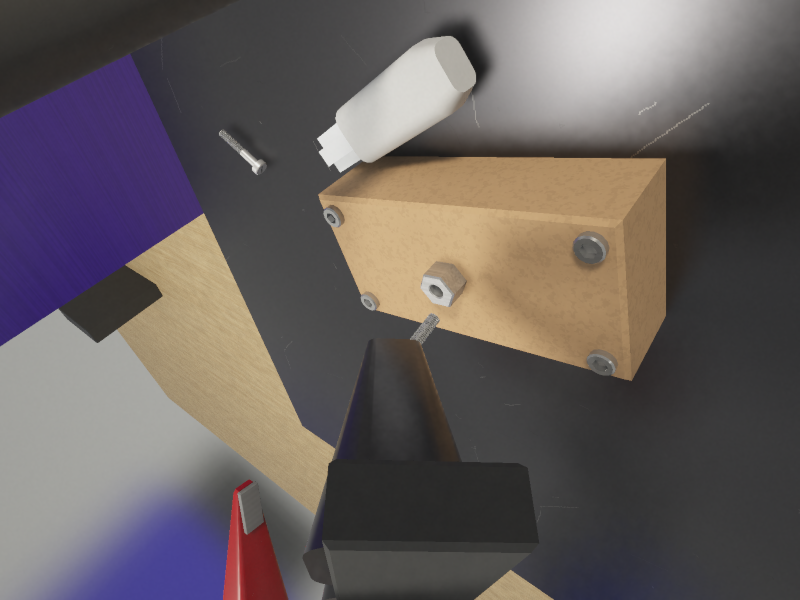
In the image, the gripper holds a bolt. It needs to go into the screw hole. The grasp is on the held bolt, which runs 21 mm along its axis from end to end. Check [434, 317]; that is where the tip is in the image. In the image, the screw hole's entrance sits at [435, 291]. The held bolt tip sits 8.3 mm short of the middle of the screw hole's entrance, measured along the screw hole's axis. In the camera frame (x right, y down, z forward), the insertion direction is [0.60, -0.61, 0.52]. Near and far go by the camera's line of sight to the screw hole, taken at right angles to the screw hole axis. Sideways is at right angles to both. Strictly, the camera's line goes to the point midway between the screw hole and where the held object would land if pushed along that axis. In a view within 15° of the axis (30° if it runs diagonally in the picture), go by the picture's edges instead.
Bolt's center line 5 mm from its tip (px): [422, 332]
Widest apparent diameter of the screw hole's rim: 16 px
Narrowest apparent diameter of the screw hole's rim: 9 px
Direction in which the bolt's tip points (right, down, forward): [0.57, -0.69, 0.45]
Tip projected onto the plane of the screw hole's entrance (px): [454, 295]
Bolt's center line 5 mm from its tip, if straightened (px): [422, 331]
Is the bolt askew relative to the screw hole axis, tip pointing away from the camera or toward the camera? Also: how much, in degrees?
Toward, 5°
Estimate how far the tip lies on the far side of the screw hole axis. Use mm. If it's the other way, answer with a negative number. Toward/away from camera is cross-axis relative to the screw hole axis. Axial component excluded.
-4.0
